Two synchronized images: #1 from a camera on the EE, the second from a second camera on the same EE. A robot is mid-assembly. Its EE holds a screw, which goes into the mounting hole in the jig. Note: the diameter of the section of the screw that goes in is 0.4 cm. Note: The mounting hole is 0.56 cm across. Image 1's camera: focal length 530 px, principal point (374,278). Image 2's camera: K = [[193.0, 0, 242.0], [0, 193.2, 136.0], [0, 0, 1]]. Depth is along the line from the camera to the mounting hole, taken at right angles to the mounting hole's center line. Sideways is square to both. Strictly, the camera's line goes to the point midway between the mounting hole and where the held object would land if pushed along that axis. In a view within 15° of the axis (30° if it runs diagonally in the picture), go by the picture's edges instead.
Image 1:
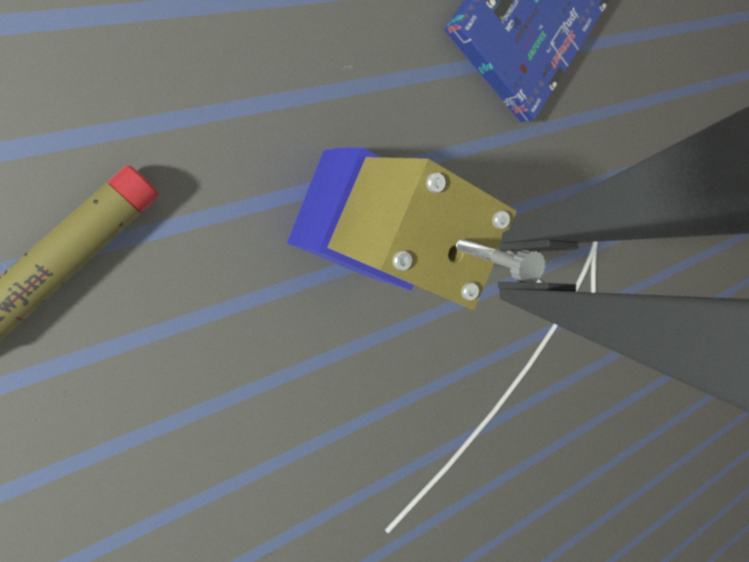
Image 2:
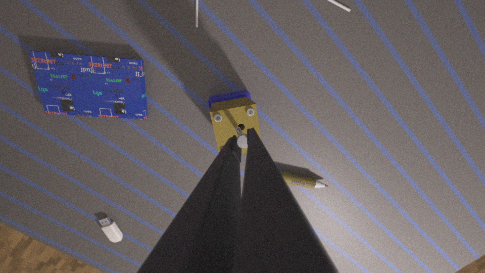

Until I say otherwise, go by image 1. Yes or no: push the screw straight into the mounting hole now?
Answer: No. Swing the screw's back end 2 degrees up in the image, pivoting on its tip. Shift the screw 3 mm down in the image. Then guide it straight in.
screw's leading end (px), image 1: (460,244)
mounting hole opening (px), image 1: (455,253)
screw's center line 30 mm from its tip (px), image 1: (523,265)
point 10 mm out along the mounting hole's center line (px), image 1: (474,259)
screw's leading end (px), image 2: (237,128)
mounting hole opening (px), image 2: (241,126)
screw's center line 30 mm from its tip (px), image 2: (243,140)
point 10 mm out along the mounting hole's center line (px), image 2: (242,130)
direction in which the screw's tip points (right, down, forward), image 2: [-0.15, -0.29, 0.94]
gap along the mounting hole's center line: 1 mm
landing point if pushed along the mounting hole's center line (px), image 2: (237,128)
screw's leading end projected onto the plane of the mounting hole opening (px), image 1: (458,244)
